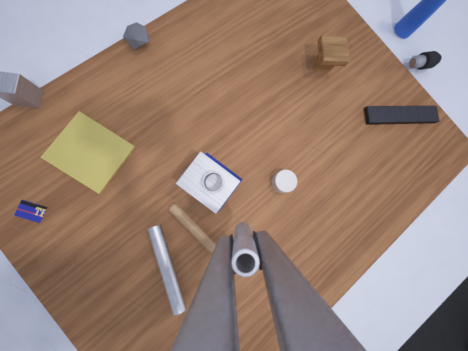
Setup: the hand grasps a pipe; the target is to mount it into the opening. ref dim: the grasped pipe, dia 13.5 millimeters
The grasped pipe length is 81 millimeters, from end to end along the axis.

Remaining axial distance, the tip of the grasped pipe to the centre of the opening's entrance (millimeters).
Hard to tell when looking along the axis: about 0 to 3 mm. A look from the side would settle it.

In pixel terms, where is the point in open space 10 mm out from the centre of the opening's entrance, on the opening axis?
(212, 181)

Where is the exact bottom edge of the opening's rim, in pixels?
(213, 191)

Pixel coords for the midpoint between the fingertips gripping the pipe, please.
(243, 239)

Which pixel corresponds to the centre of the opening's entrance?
(213, 182)

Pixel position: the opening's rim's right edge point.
(222, 182)

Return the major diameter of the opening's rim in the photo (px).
19 px

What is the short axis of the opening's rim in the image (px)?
19 px

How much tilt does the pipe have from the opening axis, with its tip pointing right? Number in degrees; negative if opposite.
3

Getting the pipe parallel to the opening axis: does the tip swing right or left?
left

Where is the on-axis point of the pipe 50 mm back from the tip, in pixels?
(244, 245)

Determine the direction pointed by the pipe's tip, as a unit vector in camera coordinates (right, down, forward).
[0.00, 0.03, 1.00]

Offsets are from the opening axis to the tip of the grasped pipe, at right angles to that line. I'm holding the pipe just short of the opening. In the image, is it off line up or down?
down

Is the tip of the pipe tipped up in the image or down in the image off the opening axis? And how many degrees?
up, 1°

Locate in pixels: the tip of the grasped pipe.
(243, 229)

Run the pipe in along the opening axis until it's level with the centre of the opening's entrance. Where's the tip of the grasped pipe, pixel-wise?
(243, 229)
